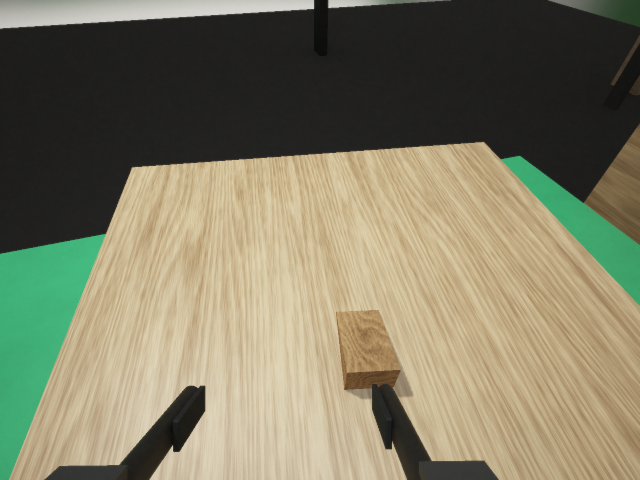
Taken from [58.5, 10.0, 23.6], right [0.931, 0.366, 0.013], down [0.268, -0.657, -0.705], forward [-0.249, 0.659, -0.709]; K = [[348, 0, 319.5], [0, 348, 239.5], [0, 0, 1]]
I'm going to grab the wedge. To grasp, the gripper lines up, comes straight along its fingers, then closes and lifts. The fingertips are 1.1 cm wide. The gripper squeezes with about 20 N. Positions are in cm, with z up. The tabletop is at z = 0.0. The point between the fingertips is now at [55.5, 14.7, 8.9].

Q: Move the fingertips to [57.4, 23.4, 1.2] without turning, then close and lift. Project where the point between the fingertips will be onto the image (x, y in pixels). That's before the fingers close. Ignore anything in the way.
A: [369, 332]

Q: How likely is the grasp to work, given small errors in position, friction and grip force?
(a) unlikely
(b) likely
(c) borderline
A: b
